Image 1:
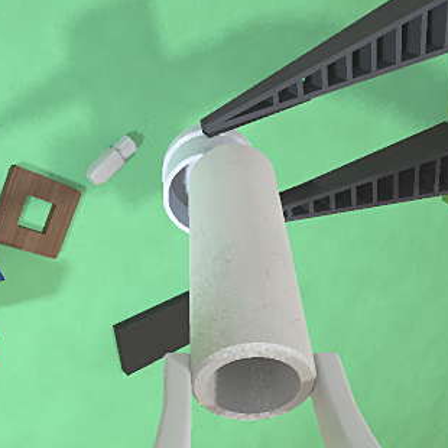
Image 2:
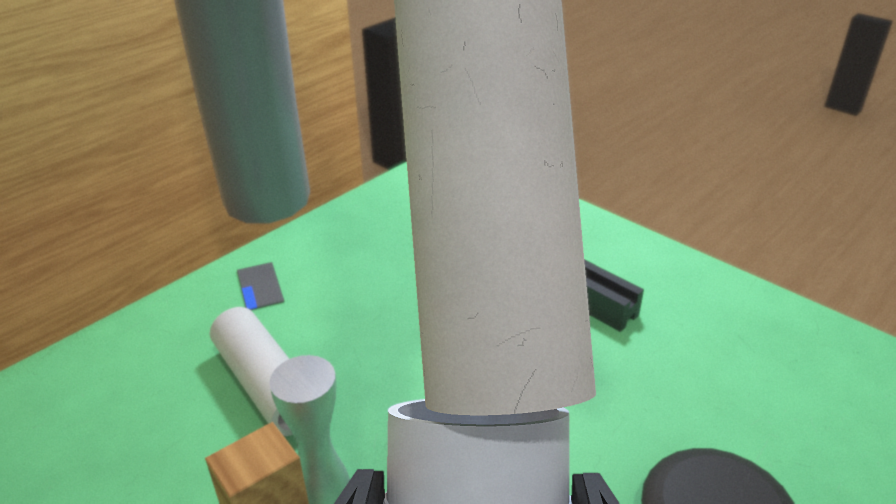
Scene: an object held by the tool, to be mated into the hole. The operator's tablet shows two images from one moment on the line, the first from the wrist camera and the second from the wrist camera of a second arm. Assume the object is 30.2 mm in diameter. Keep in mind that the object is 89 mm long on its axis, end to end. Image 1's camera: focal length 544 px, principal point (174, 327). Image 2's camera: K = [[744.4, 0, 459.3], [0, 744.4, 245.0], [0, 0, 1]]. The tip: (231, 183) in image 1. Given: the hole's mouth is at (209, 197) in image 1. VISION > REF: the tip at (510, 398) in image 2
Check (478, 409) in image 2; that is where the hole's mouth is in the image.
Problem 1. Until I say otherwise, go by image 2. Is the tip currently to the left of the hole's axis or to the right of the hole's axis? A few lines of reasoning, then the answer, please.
Tip at (510, 398), hole at (478, 409)
Gap along the axis ≈ 3.6 mm
Pushed straight in, it lands at (510, 418)
Its miss has a component of 31.9 px to the right
Scale that way ≈ 5.46 px/mm
Offset = 31.9 / 5.46 = 5.8 mm
Answer: Right
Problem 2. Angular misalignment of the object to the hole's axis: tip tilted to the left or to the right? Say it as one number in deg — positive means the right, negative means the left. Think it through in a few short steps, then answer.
Tip at (510, 398)
50 mm back along its center line: (487, 119)
If it were straight, that would be at (511, 119)
The difference has a component of 24.3 px to the left
At about 5.54 px/mm, that's 24.3 / 5.54 = 4.4 mm
Its tail end leans asin(4.4 / 50) = 5° that way, so its tip points to the right
Answer: 5
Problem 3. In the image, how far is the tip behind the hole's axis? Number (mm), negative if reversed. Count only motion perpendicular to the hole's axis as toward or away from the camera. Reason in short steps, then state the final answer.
Image 2: tip at (510, 398), hole at (478, 409)
Image 1: tip at (231, 183), hole at (209, 197)
Let g be the gap along the axis, d the offset away from image 2's camera, and s the offset to the right in image 2
s ≈ 5.8 mm
In image 2 it looks 2.1 mm out along the axis: 0.99 g + 0.16 d = 2.1
In image 1 it looks 7.7 mm across the axis (right is positive): -0.98 d - 0.19 s = 7.7
Solving: g = 3.6 mm, d = -9.0 mm
Answer: -9.0
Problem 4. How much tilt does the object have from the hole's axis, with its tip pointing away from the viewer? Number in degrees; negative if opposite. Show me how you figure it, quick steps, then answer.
If it were straight, the object would be seen about 82° from end-on
It's seen about 81° from end-on
Its tail end leans 82 - 81 = 1° toward the viewer, so its tip points away from the viewer
Answer: 1
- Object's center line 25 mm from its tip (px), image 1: (236, 226)
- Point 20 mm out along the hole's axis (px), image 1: (209, 227)
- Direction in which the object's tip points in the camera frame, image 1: [0.01, -0.73, 0.68]
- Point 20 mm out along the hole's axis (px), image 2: (479, 303)
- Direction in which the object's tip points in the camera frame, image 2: [0.08, 1.00, -0.04]
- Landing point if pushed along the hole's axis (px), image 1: (231, 178)
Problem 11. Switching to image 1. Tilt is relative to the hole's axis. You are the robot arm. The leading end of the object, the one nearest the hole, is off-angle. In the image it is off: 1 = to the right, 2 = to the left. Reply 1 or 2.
2
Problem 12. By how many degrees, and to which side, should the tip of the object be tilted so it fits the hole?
2° to the right
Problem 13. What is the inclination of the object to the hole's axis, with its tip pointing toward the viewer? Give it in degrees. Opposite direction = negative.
5
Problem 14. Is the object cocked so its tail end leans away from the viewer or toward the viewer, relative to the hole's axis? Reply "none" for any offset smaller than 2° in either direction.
Away
